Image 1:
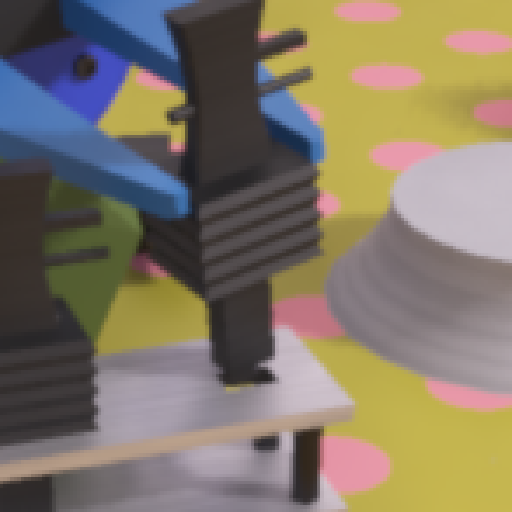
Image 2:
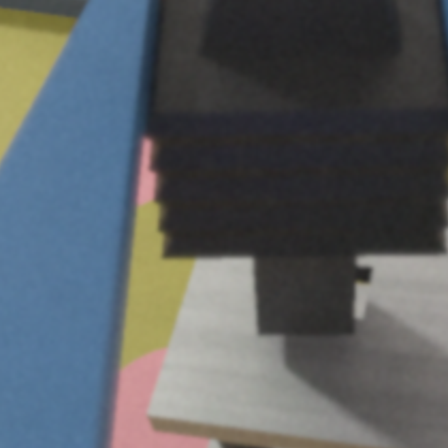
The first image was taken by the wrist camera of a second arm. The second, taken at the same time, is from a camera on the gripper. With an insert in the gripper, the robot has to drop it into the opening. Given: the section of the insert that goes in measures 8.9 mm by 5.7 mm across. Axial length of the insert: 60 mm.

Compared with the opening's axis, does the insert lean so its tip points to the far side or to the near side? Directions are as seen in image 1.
Far side
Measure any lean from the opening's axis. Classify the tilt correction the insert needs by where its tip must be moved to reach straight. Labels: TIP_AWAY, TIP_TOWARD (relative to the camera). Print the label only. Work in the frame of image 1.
TIP_TOWARD
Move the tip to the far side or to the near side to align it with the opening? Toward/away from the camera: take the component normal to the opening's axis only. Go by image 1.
Near side
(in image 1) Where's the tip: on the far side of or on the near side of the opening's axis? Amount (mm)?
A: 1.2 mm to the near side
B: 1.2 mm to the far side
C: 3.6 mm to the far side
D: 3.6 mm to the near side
C
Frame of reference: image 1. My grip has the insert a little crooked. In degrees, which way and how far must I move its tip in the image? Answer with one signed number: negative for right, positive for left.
5.0°
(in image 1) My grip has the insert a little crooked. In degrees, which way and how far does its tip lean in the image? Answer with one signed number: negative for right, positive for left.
-5.0°
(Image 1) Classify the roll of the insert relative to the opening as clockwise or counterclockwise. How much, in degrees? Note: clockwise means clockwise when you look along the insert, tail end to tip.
13.1° counterclockwise
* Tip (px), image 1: (243, 361)
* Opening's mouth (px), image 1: (247, 377)
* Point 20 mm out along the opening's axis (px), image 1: (250, 264)
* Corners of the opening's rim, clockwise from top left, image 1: (215, 374), (267, 365), (280, 381), (227, 390)
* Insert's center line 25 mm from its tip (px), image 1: (232, 225)
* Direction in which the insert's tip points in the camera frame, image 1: [0.10, 0.75, 0.66]
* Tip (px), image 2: (305, 311)
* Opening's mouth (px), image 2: (321, 287)
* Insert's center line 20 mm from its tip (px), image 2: (302, 168)
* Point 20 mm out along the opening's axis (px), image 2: (292, 151)
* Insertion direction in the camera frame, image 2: [0.15, 0.70, 0.70]
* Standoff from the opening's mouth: 1.2 mm
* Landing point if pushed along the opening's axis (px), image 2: (307, 318)
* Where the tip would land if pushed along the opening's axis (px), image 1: (243, 367)
